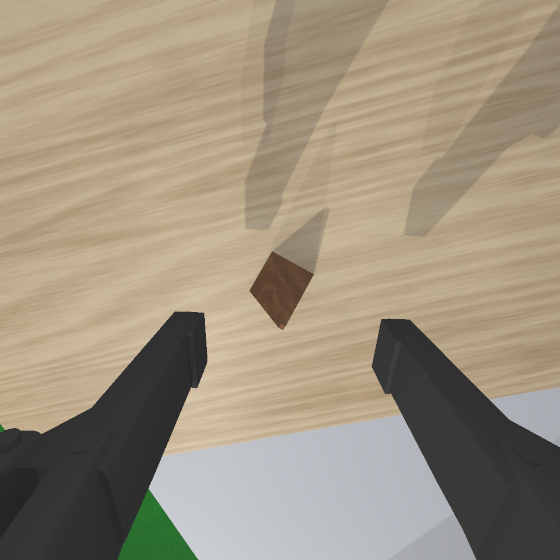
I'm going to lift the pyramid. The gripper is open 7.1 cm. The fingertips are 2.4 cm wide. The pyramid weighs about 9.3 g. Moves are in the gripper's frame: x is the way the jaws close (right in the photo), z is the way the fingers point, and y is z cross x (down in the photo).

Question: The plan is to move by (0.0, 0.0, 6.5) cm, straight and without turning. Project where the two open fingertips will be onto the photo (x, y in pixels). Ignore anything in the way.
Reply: (232, 281) and (342, 285)

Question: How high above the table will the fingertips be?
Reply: -0.9 cm

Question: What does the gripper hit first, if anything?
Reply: The table
